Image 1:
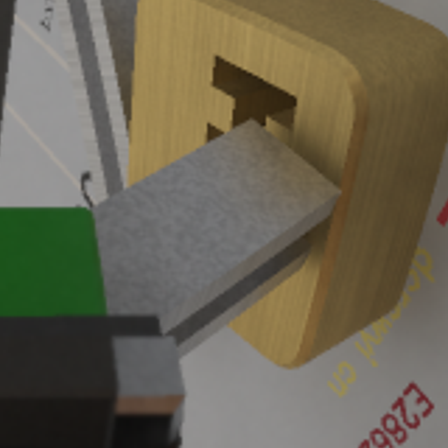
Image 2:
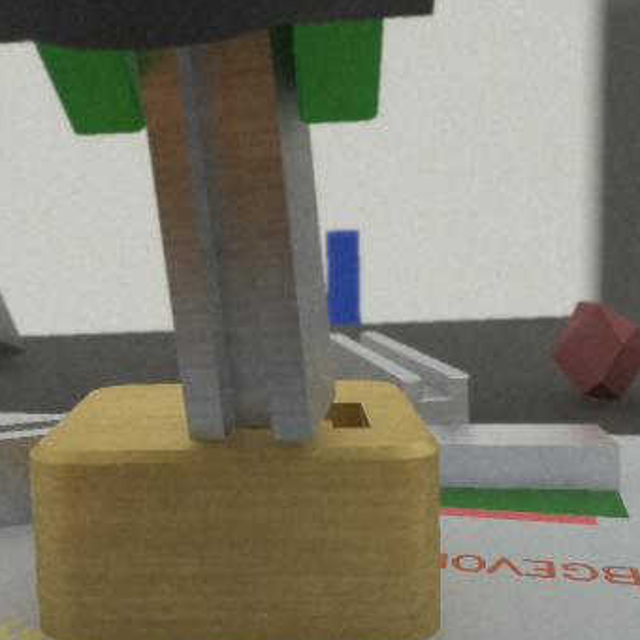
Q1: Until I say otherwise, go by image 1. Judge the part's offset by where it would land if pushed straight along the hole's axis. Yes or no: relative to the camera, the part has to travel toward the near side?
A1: No

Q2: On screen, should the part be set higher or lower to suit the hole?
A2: higher

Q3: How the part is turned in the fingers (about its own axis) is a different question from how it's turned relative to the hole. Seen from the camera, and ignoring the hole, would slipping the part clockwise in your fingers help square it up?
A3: No

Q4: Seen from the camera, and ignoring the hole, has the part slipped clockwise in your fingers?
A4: Yes

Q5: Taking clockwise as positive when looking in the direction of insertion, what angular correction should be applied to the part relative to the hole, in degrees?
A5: -14°

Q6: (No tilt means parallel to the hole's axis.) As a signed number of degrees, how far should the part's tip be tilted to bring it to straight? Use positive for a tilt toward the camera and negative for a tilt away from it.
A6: +2°

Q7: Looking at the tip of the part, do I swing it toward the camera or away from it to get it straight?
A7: Toward

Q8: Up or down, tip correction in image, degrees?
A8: Down 8°
